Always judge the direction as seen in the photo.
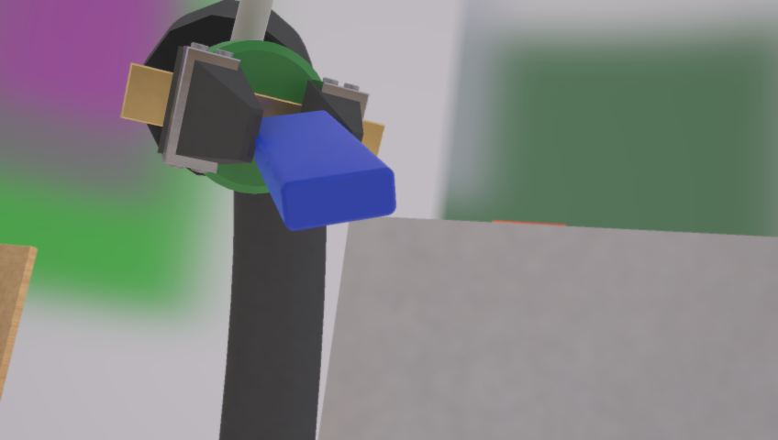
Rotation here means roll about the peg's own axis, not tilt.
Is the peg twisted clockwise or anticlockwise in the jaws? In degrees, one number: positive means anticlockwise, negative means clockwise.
21
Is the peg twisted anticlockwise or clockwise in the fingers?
anticlockwise
